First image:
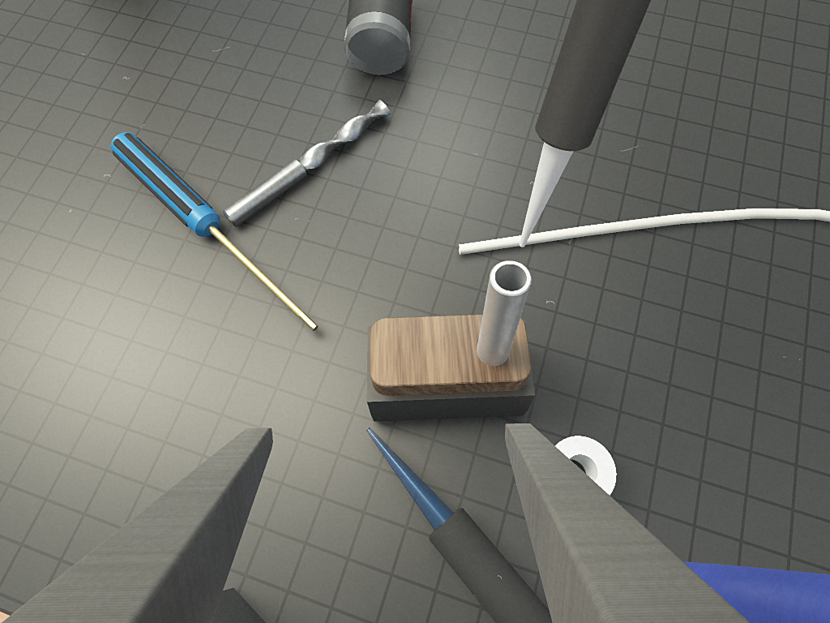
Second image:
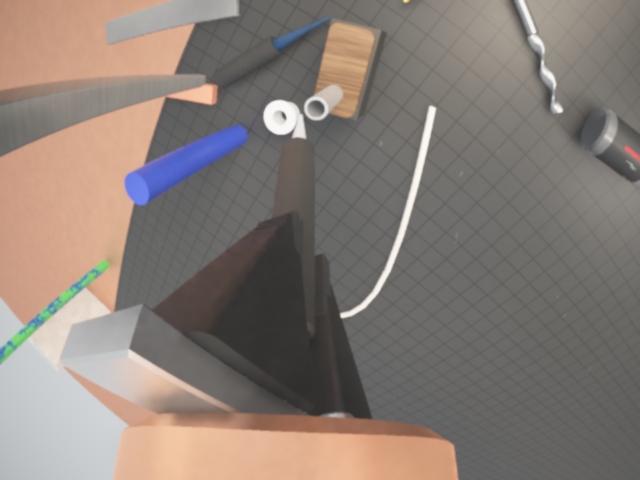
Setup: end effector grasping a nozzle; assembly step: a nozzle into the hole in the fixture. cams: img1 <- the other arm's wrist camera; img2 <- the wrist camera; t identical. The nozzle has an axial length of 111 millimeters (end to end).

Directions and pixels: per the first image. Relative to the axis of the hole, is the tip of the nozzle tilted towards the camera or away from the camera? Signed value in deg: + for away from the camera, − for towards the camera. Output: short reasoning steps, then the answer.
Tip at (521, 245)
50 mm back along its center line: (591, 57)
If it were straight, that would be at (560, 92)
The difference has a component of 51.4 px away from the camera
At about 3.42 px/mm, that's 51.4 / 3.42 = 15.0 mm
Its back end leans asin(15.0 / 50) = 17° that way, so its tip points towards the camera
Answer: -17

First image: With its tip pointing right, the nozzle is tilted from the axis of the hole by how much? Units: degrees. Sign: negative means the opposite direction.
-5

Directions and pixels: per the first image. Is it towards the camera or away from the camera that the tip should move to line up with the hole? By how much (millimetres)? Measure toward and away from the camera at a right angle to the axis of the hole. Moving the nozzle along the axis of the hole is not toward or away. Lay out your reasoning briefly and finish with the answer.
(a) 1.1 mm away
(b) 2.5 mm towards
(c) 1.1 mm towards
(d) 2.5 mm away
The first image: tip at (521, 245), hole at (510, 277)
The second image: tip at (300, 115), hole at (315, 108)
Let g be the gap along the axis, d the offset away from the first image's camera, and s the offset to the right in the first image
s ≈ 0.9 mm
In the first image it looks 9.0 mm out along the axis: 0.54 g + 0.84 d = 9.0
In the second image it looks -2.1 mm across the axis (down is positive): 0.95 d + 0.3 s = -2.1
Solving: g = 20.5 mm, d = -2.5 mm
Answer: d

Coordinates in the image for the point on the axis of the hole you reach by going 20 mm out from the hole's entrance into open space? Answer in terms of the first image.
(520, 238)

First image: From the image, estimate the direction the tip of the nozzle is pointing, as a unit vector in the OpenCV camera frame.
[-0.15, 0.68, 0.72]

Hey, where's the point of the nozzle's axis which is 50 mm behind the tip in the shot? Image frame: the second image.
(296, 177)

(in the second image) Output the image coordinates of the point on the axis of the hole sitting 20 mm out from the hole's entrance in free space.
(306, 116)

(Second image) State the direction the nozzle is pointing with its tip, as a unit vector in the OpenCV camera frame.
[0.00, -0.73, 0.68]

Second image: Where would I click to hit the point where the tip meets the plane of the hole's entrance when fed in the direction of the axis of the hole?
(311, 107)

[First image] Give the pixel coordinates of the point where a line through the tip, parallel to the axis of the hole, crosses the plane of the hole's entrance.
(512, 284)

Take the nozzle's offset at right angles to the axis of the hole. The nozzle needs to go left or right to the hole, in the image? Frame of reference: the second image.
Right

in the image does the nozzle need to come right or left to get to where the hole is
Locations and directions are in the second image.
right

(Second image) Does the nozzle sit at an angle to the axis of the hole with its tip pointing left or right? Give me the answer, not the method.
Left

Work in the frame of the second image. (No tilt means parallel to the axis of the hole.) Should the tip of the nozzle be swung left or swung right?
It should be swung right.
